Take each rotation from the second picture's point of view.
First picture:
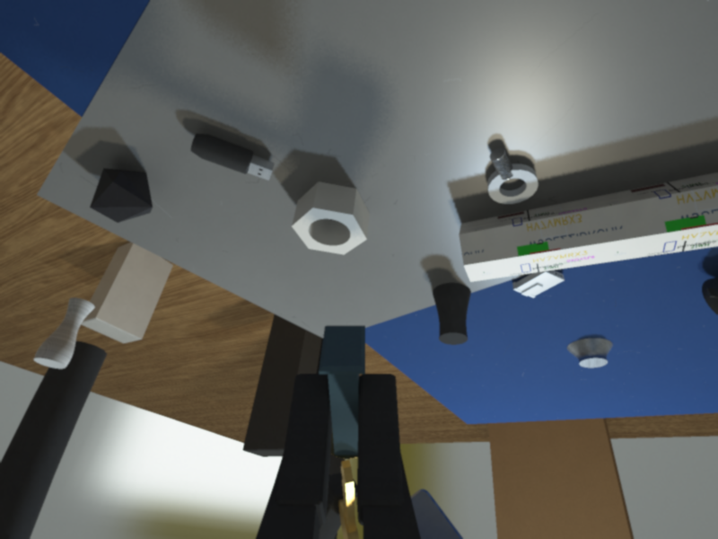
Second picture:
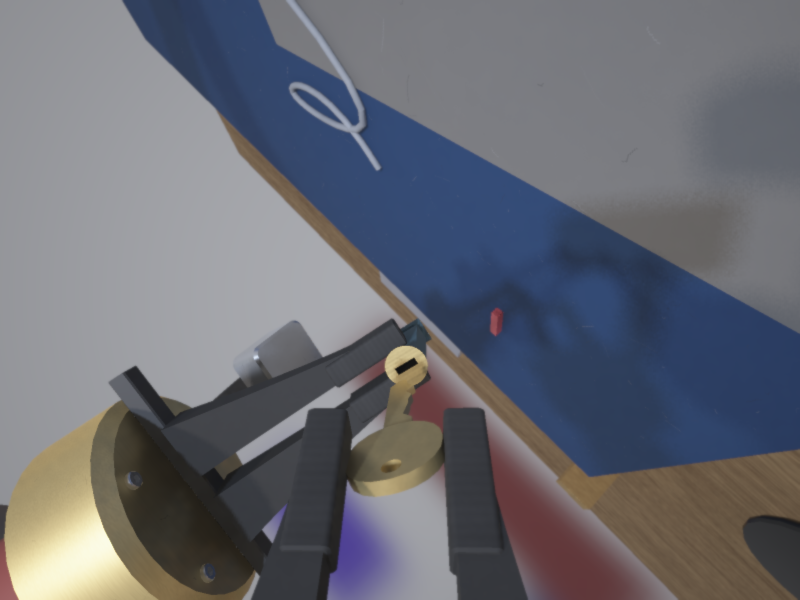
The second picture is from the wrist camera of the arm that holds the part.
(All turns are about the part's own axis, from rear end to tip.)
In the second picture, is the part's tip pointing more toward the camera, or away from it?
away
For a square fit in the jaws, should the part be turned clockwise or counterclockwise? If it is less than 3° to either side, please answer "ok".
clockwise
